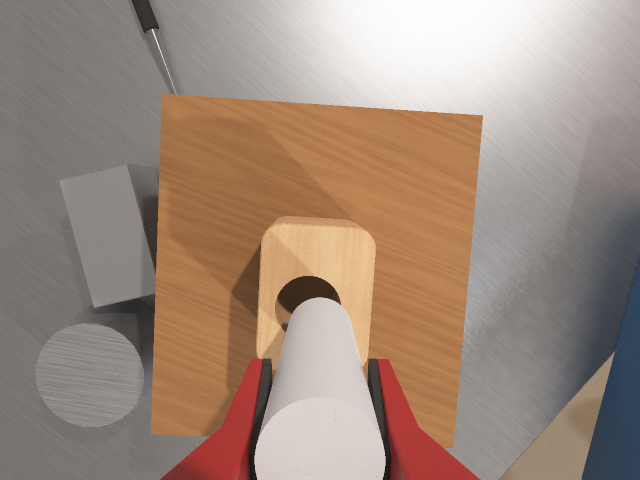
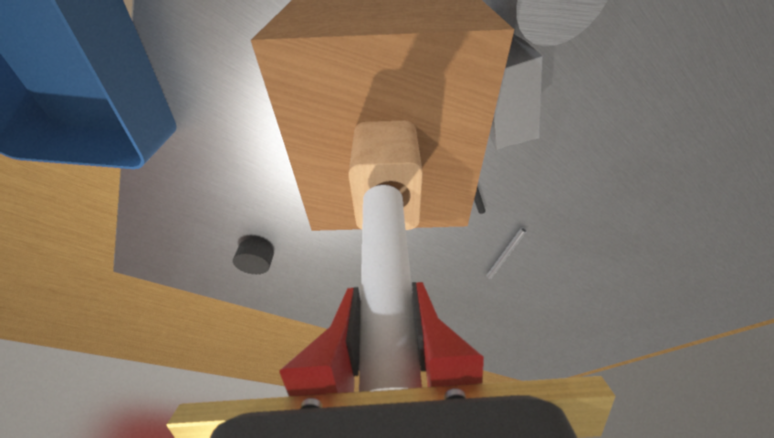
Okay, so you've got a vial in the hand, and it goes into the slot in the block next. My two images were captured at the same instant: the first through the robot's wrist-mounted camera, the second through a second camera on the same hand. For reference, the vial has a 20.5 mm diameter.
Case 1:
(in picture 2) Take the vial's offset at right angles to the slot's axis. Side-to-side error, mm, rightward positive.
-4.2 mm

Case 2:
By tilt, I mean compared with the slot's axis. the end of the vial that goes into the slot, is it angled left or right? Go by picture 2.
left

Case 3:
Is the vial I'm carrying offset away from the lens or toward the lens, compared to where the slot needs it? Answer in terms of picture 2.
It's offset toward the lens.

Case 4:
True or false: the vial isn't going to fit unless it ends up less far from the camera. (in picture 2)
False

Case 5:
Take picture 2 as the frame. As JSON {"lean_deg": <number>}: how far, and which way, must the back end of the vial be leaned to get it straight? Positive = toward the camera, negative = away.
{"lean_deg": 2}

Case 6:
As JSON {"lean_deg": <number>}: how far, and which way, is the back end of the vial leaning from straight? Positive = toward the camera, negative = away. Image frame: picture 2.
{"lean_deg": -2}
